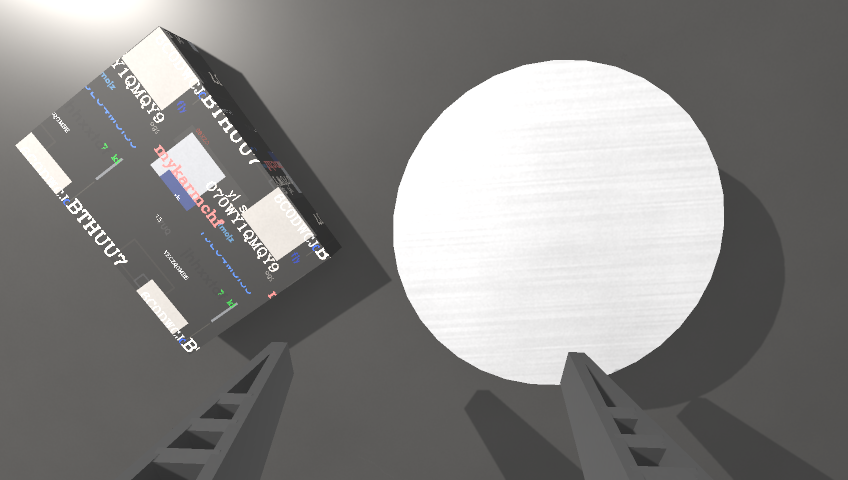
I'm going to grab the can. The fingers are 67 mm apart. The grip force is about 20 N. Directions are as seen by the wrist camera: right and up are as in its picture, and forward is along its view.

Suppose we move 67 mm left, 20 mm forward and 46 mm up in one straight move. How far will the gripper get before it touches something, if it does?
About 33 mm
